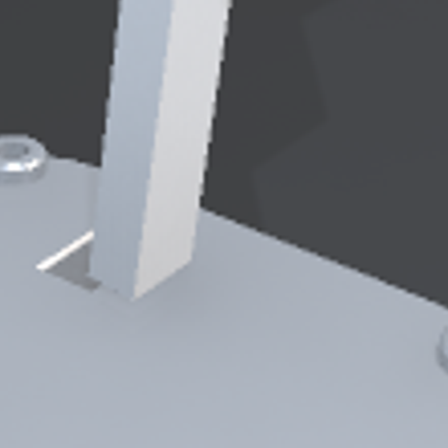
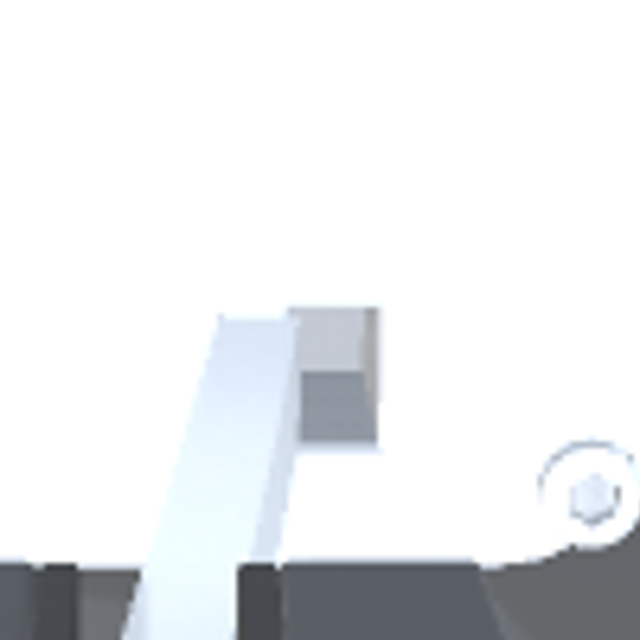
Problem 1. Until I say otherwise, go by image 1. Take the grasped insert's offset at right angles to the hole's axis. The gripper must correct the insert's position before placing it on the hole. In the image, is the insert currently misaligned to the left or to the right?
To the right
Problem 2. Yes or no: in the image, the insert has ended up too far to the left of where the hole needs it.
No
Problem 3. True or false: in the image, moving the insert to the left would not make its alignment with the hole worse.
True
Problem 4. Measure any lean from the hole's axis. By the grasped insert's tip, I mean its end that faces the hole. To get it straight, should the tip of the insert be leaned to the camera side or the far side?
Lean it 3° to the camera side.
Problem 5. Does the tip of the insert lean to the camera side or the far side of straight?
It leans to the far side, by 3°.
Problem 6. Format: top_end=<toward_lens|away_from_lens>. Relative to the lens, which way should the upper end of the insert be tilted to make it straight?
top_end=away_from_lens
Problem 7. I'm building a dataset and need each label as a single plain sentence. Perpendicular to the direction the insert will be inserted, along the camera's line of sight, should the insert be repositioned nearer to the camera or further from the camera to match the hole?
It should be repositioned further from the camera.
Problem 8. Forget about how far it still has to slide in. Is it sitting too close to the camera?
Yes
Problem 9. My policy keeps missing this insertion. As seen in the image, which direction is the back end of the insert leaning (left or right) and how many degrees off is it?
Right, 5 degrees
